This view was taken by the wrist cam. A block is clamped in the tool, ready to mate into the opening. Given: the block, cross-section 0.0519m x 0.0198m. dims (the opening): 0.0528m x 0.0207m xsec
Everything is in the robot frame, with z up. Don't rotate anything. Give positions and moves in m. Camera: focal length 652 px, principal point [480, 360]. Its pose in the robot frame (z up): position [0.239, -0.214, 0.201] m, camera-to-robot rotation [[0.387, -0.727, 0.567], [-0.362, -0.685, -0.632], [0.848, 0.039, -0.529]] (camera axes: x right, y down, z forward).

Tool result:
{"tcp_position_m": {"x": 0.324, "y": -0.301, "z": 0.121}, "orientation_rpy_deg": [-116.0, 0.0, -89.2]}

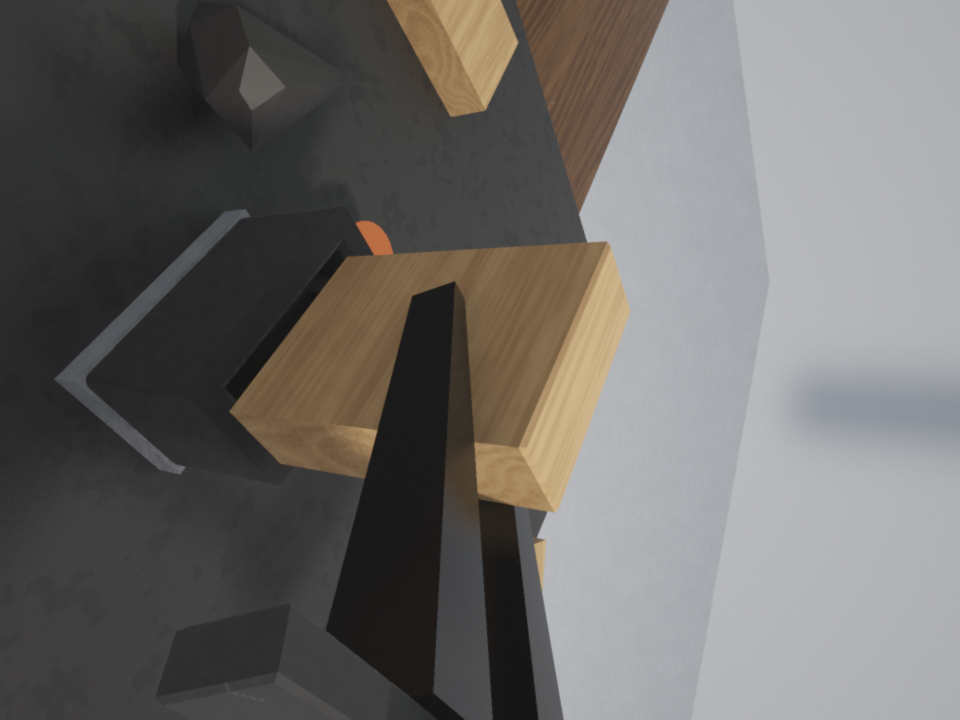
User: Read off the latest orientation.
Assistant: [-116.0, 0.0, -89.2]
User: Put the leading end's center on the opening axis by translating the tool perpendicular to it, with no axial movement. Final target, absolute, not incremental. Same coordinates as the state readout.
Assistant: {"x": 0.333, "y": -0.305, "z": 0.121}
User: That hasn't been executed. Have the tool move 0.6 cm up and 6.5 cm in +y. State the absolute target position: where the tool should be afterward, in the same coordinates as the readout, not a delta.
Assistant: {"x": 0.324, "y": -0.236, "z": 0.127}
